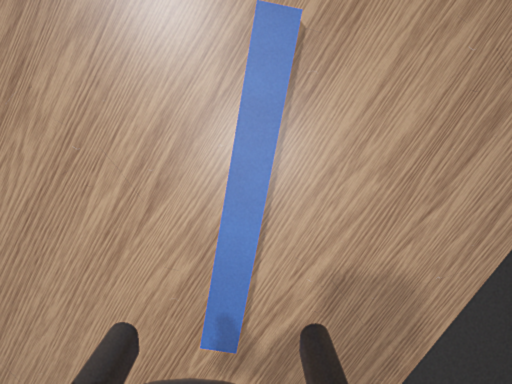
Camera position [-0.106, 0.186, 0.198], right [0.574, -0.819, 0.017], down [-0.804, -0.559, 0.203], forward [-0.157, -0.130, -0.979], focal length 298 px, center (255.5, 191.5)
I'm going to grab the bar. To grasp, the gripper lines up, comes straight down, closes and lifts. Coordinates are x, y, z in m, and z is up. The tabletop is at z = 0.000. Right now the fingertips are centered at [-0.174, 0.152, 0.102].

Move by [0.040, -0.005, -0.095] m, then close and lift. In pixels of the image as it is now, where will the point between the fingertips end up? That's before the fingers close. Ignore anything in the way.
[274, 200]

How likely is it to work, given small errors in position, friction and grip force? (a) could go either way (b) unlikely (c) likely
b

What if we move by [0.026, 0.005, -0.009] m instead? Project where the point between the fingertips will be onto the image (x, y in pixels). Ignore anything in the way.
[249, 266]
